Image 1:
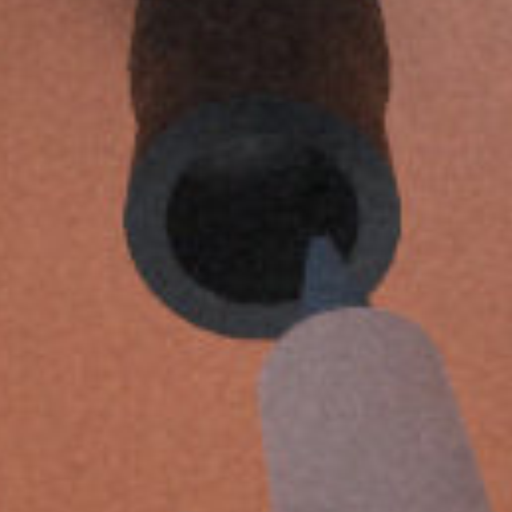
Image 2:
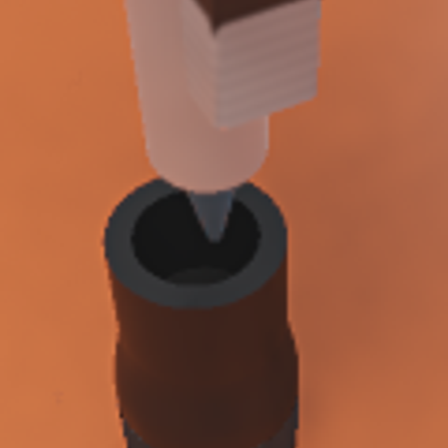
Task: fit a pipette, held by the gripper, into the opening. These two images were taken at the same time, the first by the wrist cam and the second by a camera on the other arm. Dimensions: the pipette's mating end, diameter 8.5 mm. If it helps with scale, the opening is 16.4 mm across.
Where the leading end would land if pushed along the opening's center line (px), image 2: [216, 259]
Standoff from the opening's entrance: 4.4 mm
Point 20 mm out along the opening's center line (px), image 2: [186, 119]
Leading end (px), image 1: [320, 244]
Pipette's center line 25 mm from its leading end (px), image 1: [370, 469]
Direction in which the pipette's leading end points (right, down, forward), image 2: [-0.04, 0.51, 0.86]
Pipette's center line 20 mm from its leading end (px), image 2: [206, 126]
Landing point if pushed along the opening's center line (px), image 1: [317, 216]
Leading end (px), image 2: [214, 235]
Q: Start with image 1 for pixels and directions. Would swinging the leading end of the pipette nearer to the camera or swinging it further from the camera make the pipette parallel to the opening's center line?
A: Further
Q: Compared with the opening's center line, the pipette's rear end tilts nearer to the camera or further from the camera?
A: Further
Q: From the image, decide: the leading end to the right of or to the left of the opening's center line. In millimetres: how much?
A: Right, 4.6 mm
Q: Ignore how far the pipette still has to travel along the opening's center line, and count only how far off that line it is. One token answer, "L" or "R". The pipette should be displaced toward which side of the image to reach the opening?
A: L
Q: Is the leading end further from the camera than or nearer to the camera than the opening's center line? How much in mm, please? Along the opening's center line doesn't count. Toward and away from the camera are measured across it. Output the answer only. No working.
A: Nearer, 0.2 mm
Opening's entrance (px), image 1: [262, 221]
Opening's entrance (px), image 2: [196, 236]
